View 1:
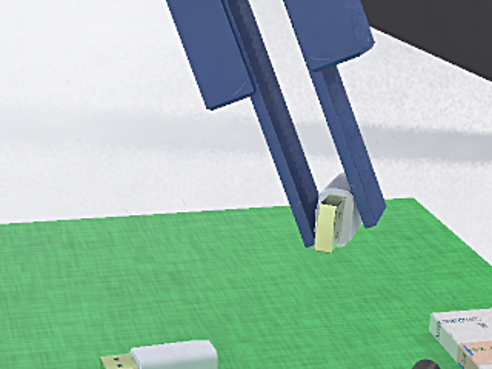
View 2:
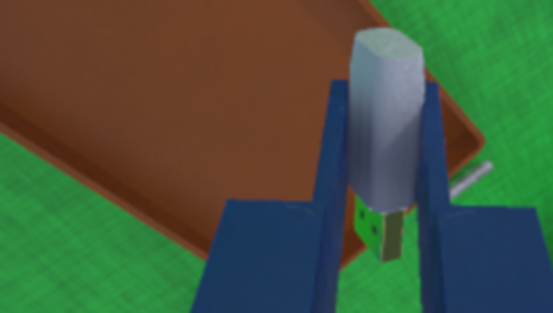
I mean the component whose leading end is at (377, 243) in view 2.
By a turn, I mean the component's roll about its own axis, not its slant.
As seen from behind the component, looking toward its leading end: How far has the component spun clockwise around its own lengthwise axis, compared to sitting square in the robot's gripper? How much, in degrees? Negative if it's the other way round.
-27.3
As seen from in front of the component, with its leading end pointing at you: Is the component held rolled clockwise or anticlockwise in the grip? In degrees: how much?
clockwise, 27.3 degrees
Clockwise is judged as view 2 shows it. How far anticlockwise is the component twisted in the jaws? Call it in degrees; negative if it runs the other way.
27.3
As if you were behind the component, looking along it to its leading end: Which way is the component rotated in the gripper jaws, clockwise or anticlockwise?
anticlockwise
